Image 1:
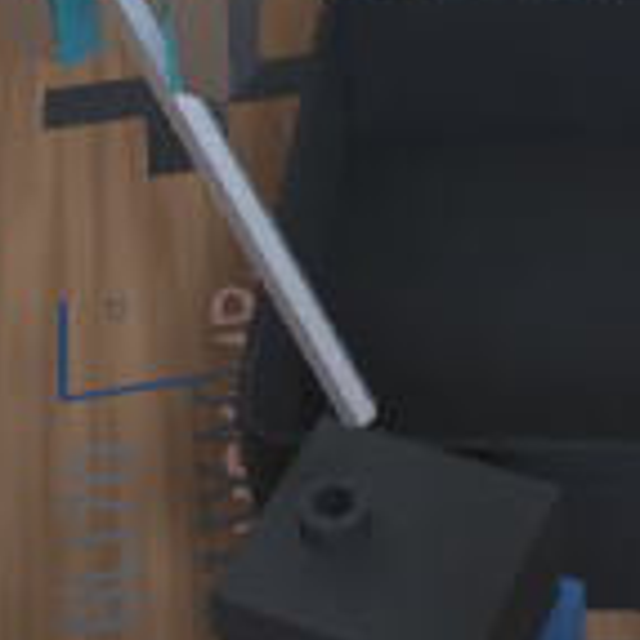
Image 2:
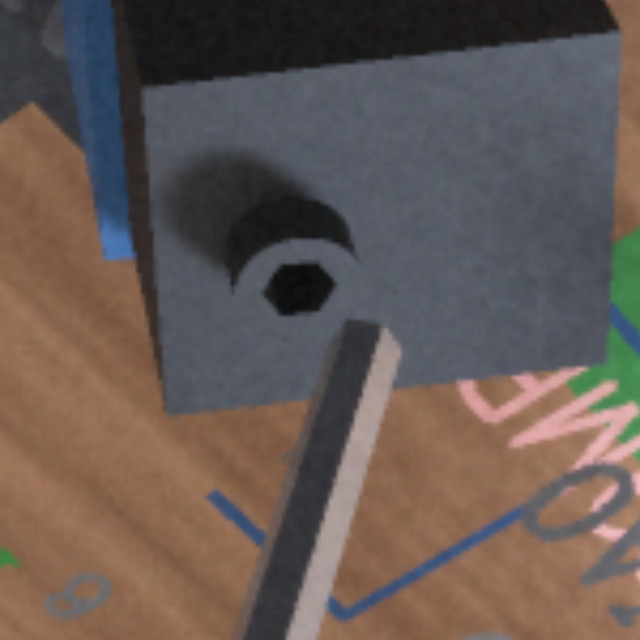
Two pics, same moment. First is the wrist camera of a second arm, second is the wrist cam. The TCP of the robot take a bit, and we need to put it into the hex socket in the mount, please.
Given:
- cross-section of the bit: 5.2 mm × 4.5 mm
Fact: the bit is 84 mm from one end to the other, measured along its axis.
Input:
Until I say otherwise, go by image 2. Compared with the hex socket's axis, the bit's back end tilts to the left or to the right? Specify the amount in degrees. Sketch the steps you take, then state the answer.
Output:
Tip at [367, 342]
20 mm back along its center line: [305, 539]
If it were straight, that would be at [430, 548]
The difference has a component of 118.4 px to the left
At about 15.15 px/mm, that's 118.4 / 15.15 = 7.8 mm
Its back end leans asin(7.8 / 20) = 23° that way, so its tip points to the right
Final answer: 23 degrees left
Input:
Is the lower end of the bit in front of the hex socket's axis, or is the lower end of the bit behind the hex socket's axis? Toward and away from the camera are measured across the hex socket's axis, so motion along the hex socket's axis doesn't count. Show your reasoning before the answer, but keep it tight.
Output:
Image 2: tip at [367, 342], hex socket at [299, 289]
Image 1: tip at [362, 417], hex socket at [333, 501]
Let g be the gap along the axis, d the offset away from image 2's camera, and s the offset to the right in image 2
s ≈ 3.8 mm
In image 2 it looks 4.9 mm out along the axis: 0.67 g + 0.74 d - 0.01 s = 4.9
In image 1 it looks 10.3 mm out along the axis: 0.64 g - 0.72 d - 0.28 s = 10.3
Solving: g = 12.5 mm, d = -4.7 mm
Final answer: in front
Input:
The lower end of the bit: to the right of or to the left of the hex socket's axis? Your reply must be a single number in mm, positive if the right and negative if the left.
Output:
3.8
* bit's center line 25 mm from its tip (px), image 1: [279, 271]
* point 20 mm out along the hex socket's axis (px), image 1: [320, 400]
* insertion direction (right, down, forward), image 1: [0.05, 0.80, 0.60]
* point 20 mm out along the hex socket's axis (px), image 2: [351, 474]
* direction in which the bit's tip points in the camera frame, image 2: [0.35, -0.48, 0.80]
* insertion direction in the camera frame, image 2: [-0.06, -0.49, 0.87]
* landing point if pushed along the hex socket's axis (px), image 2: [333, 232]
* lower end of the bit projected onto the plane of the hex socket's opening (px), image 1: [368, 478]
